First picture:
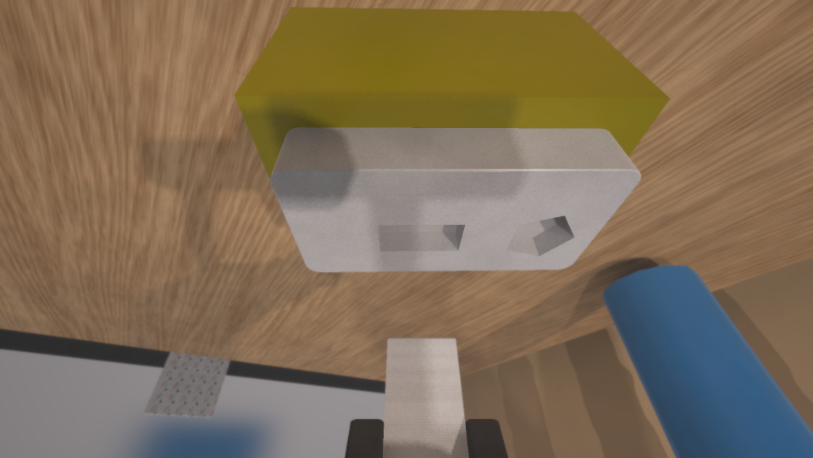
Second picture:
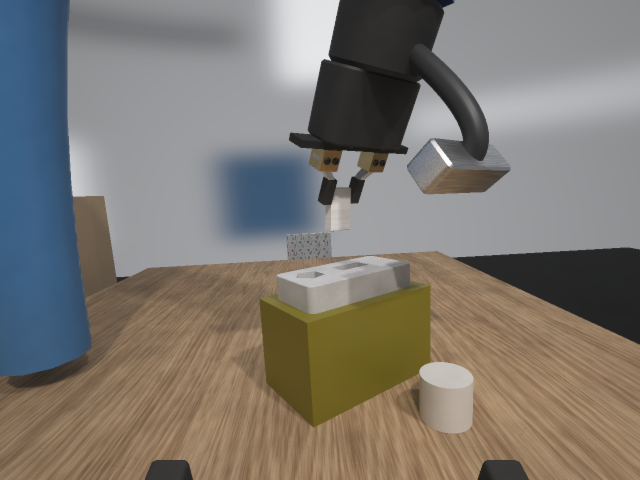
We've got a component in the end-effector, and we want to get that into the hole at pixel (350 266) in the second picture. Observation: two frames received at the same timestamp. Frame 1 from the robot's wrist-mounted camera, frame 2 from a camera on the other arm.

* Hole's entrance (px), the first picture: x=420, y=238
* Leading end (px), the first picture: x=421, y=341
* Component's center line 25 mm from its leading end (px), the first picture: x=424, y=432
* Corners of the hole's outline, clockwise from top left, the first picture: x=378, y=225, x=465, y=224, x=458, y=250, x=380, y=251
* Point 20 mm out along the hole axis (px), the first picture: x=424, y=291
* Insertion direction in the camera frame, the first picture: [-0.03, -0.78, 0.63]
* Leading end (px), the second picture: x=337, y=230
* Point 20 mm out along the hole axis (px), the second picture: x=349, y=242
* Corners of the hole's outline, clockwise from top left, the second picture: x=331, y=267, x=357, y=262, x=368, y=264, x=342, y=270
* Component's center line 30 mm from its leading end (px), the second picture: x=338, y=195
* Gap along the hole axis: 29.7 mm
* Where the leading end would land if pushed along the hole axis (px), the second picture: x=339, y=263
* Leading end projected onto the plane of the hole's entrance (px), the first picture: x=416, y=264
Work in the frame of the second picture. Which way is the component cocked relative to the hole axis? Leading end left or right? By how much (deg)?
Left, 4 degrees
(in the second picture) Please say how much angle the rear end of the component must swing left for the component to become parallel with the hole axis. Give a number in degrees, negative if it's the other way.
4
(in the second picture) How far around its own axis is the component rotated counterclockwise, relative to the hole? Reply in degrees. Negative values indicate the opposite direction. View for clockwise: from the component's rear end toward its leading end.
1
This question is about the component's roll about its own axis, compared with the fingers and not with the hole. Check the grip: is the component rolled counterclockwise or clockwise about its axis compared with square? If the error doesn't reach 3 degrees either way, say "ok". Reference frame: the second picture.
ok
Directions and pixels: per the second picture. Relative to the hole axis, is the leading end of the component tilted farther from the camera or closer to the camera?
Farther
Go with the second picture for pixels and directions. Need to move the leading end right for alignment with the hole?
Yes
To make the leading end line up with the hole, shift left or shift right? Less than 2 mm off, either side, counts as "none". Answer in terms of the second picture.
Right
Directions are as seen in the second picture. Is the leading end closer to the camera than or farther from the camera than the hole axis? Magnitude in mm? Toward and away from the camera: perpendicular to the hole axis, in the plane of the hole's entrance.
Farther, 13.0 mm
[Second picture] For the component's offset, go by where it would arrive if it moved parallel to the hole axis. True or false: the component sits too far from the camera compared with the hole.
True
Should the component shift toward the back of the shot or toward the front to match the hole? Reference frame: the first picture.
Toward the front
